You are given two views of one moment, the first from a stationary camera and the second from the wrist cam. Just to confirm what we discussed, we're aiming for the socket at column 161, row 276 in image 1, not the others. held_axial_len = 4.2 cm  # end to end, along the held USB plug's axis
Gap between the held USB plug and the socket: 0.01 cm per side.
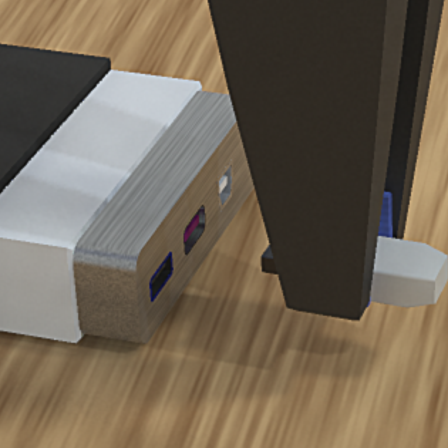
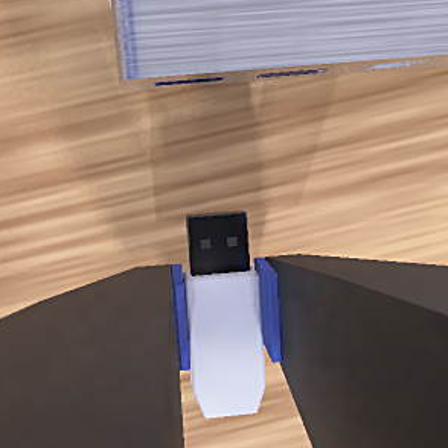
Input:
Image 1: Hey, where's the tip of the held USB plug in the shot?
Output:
[269, 251]
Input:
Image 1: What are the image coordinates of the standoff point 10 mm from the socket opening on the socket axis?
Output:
[200, 282]
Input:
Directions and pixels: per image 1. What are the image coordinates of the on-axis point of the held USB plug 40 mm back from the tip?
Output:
[434, 278]
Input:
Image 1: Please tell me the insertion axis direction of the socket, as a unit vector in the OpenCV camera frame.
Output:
[-0.96, -0.13, 0.25]
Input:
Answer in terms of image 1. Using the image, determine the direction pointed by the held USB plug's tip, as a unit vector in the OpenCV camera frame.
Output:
[-0.96, -0.14, 0.26]
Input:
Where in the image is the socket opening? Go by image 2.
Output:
[188, 81]
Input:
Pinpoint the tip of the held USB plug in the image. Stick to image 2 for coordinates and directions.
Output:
[215, 213]
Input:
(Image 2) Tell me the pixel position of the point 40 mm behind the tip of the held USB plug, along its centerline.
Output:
[228, 401]
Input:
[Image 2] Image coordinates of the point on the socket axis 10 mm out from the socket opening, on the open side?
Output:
[193, 130]
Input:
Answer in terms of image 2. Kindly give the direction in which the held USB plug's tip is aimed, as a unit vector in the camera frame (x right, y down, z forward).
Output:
[-0.07, -0.98, -0.17]
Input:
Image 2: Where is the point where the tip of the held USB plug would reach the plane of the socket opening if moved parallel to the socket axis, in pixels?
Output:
[204, 75]
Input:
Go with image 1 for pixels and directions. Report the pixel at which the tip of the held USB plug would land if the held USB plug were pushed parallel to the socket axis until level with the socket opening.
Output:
[162, 234]
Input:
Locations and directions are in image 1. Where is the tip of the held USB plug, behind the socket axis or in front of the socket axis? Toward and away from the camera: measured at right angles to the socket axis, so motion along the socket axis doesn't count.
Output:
in front
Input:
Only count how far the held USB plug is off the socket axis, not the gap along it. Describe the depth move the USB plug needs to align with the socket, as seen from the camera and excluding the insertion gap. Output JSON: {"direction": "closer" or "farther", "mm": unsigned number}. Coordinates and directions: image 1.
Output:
{"direction": "farther", "mm": 4}
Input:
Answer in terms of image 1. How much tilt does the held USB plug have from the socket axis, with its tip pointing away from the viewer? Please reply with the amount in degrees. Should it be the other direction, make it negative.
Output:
0
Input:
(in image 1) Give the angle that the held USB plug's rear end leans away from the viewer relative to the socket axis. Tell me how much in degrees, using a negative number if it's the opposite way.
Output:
0
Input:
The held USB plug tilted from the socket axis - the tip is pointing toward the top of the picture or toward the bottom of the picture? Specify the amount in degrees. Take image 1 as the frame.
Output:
up, 1°
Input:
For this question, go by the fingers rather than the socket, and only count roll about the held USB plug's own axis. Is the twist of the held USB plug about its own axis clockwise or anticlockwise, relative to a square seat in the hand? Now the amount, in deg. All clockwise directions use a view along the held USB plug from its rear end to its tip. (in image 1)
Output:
clockwise, 2°
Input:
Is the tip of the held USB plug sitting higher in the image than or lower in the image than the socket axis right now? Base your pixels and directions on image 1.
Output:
higher
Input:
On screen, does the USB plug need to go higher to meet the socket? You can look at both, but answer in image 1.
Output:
No
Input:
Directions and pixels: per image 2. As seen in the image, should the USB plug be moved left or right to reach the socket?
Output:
Left
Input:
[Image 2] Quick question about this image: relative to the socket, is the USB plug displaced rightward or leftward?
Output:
It's displaced rightward.
